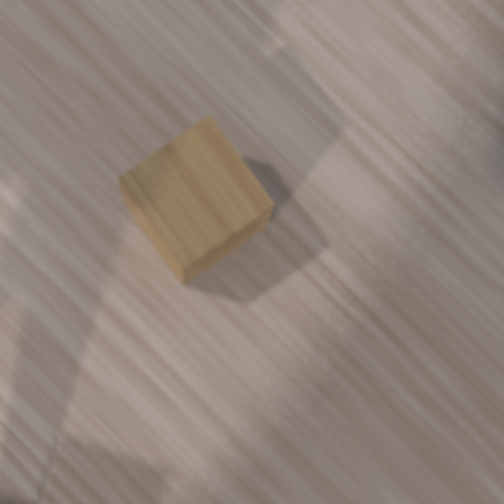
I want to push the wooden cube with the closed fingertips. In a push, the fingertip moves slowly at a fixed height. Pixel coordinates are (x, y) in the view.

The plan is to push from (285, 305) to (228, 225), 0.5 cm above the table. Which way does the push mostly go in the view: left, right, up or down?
up

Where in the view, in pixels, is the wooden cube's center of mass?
(195, 204)

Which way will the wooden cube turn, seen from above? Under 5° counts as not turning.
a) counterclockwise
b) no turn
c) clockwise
a
